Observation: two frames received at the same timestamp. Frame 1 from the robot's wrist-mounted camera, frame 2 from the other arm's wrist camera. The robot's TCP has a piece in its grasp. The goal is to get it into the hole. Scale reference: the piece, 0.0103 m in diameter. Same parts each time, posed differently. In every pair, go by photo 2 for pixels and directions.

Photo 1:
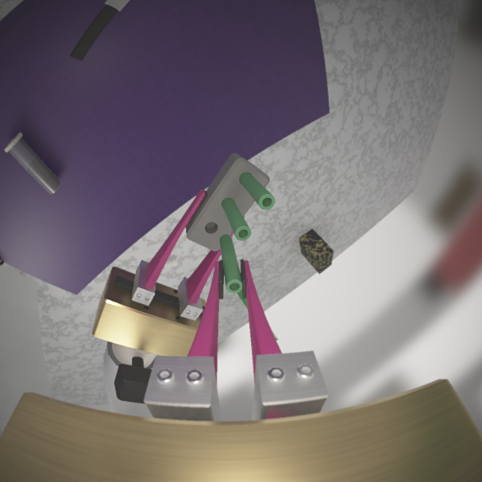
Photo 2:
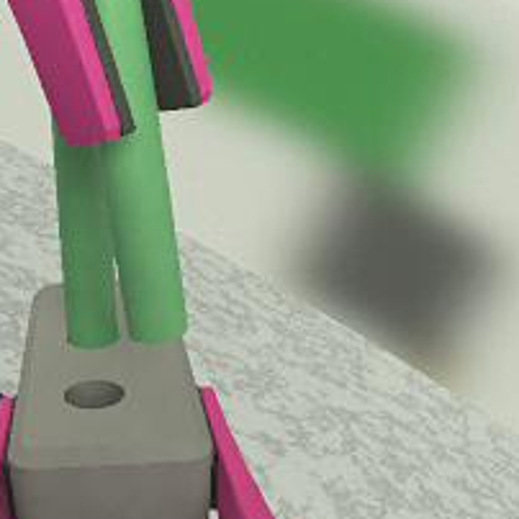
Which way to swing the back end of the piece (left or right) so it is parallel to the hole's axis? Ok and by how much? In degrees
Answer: Right, 6°

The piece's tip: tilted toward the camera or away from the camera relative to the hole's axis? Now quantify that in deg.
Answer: Away, 1°

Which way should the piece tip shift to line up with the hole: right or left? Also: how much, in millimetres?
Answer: Left, 11 mm

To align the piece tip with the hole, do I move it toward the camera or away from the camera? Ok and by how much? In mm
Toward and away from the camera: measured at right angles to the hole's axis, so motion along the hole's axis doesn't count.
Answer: Toward, 1 mm

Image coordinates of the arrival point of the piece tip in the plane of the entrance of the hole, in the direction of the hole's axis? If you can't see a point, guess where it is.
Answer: (159, 389)

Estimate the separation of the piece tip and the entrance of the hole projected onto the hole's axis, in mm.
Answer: 11 mm

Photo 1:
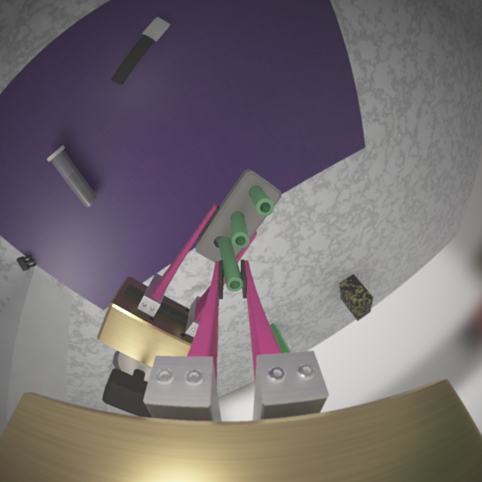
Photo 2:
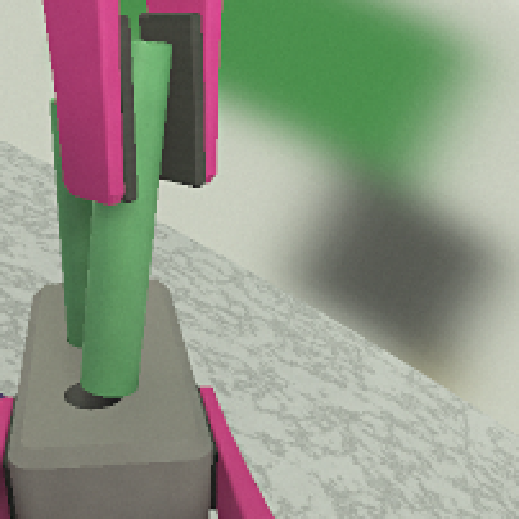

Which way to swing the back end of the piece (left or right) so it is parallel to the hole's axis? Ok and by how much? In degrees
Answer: Left, 7°

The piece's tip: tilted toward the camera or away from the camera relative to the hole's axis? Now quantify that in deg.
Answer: Toward, 1°

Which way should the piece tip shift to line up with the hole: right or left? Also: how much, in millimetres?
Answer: Left, 3 mm

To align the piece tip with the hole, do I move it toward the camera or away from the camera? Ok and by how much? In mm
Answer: Toward, 2 mm

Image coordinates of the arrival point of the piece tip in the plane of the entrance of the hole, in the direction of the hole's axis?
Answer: (109, 387)

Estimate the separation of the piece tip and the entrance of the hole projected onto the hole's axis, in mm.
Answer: 1 mm

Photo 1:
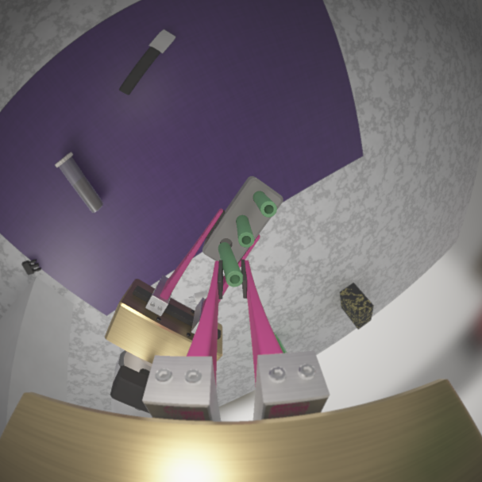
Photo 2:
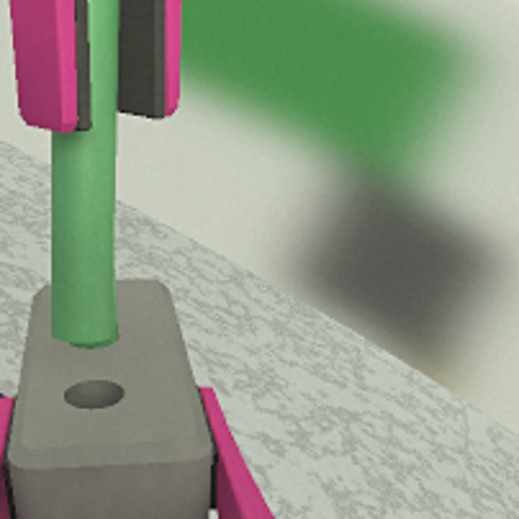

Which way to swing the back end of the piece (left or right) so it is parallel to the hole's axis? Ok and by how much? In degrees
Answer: Left, 4°

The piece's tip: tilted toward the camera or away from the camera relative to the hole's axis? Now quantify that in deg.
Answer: Toward, 6°

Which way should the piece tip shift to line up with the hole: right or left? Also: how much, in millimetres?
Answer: Right, 1 mm

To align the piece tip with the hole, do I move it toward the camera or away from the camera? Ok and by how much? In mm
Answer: 0 mm

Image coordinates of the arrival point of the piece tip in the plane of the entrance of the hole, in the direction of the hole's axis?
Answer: (85, 395)

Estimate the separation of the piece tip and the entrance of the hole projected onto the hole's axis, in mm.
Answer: 12 mm

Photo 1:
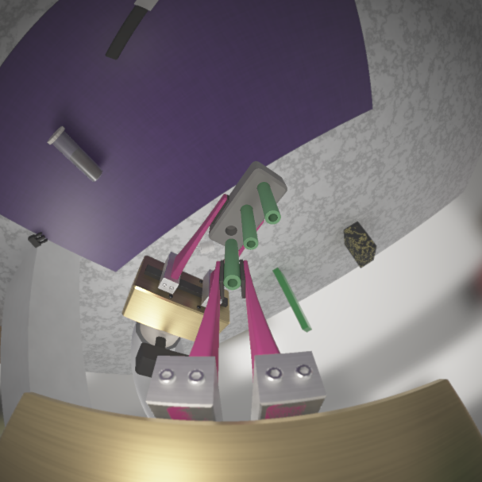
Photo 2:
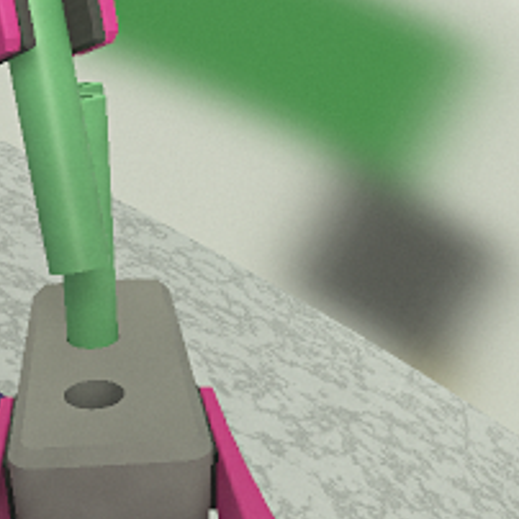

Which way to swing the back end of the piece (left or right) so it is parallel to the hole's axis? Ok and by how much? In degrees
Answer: Right, 7°

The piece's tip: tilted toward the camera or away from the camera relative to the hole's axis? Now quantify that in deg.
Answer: Toward, 12°

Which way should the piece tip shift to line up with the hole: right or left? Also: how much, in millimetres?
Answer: Right, 1 mm

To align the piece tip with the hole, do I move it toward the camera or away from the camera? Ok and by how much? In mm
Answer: Toward, 1 mm

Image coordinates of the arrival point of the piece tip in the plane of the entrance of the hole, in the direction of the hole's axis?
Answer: (88, 390)

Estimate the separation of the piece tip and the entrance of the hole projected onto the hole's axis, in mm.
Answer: 23 mm

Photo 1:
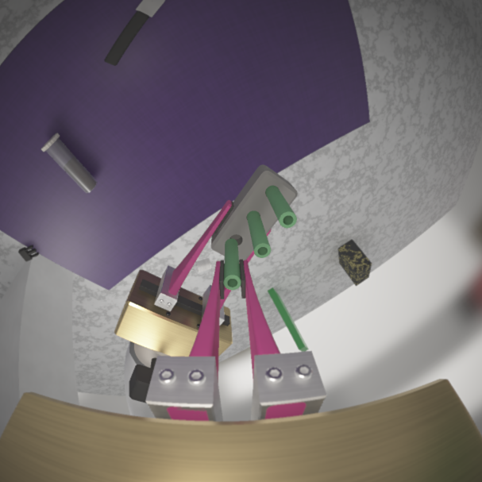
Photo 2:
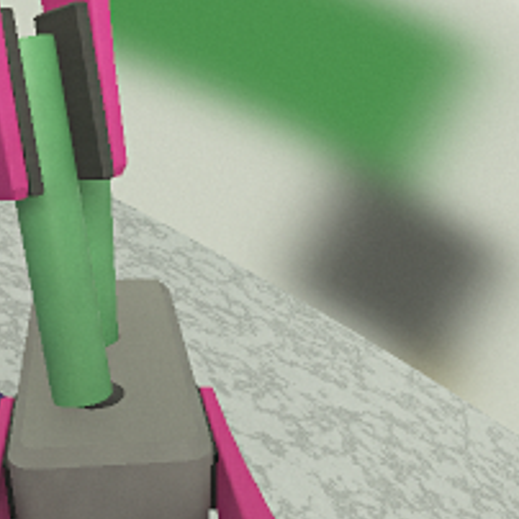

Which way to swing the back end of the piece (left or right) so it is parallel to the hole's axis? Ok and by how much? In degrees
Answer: Right, 6°

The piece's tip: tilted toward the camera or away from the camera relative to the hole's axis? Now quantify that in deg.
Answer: Toward, 7°

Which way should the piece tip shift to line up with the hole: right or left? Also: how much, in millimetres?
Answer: Right, 2 mm

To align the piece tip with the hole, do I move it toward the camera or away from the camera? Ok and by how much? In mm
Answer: Away, 4 mm

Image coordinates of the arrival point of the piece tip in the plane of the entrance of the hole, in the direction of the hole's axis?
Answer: (83, 406)

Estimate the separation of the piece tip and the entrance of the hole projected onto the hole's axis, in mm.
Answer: 2 mm
